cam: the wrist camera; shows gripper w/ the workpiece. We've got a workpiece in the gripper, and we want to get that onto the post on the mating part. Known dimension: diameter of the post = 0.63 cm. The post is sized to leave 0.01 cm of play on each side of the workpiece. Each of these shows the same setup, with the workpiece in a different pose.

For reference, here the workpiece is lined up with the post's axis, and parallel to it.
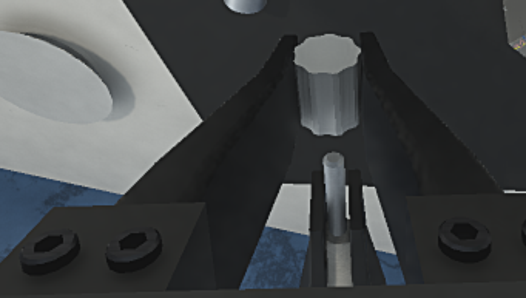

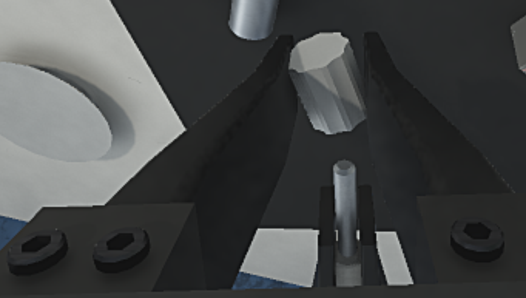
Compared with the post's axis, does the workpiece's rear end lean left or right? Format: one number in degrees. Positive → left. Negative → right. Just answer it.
17
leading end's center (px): (341, 112)
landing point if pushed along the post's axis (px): (343, 156)

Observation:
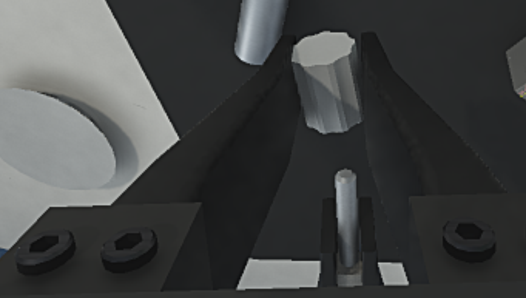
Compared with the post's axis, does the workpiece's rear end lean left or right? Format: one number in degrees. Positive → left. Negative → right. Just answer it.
8
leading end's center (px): (336, 113)
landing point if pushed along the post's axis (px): (339, 179)

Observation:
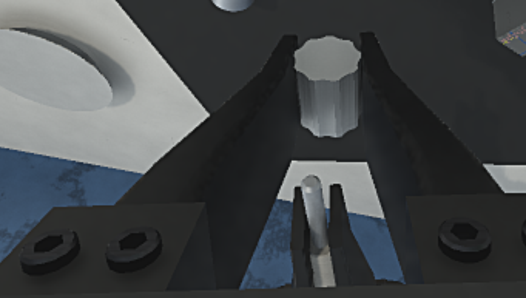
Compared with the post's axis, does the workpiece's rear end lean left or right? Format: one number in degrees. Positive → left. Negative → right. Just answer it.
-2
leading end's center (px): (330, 114)
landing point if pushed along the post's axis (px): (336, 167)

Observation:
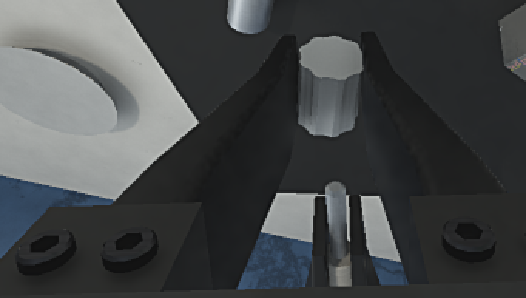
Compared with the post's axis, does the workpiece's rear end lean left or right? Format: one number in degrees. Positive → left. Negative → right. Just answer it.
-7
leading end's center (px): (326, 114)
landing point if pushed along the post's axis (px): (331, 186)

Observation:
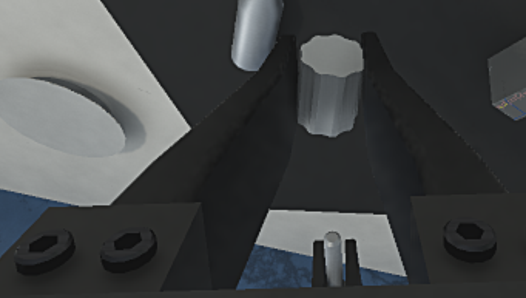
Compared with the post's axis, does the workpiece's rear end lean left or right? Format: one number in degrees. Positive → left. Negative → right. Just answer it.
-9
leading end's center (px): (325, 114)
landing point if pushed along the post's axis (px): (334, 239)

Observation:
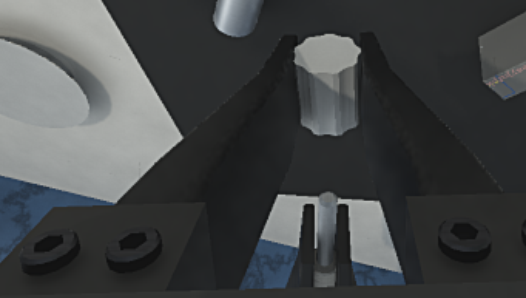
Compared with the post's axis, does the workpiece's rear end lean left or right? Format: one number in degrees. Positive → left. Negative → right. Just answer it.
5
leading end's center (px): (330, 114)
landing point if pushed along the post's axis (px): (326, 201)

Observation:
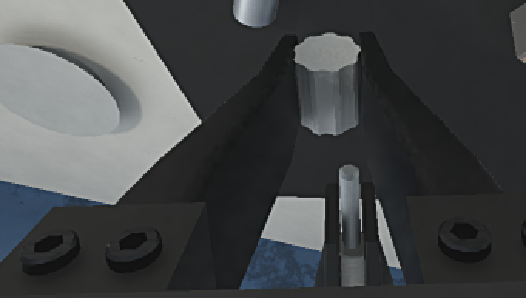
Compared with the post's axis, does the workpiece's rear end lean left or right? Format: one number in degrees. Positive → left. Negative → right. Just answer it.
0
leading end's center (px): (330, 114)
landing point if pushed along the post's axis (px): (334, 169)
